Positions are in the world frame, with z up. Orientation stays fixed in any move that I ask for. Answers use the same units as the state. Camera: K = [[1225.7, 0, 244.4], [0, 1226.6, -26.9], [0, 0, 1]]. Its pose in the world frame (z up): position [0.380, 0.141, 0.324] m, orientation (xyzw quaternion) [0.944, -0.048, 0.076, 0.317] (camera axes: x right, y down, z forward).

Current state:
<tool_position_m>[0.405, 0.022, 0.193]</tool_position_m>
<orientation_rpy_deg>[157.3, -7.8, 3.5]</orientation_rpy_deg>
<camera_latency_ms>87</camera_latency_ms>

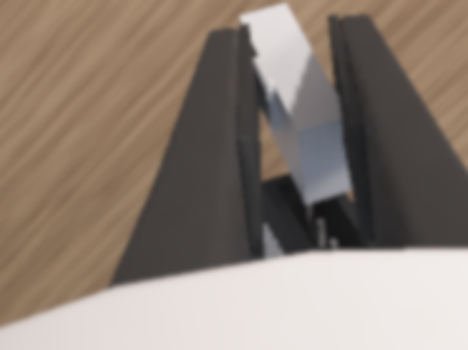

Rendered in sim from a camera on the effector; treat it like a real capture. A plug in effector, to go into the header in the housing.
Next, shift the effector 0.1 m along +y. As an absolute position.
[0.405, 0.122, 0.193]
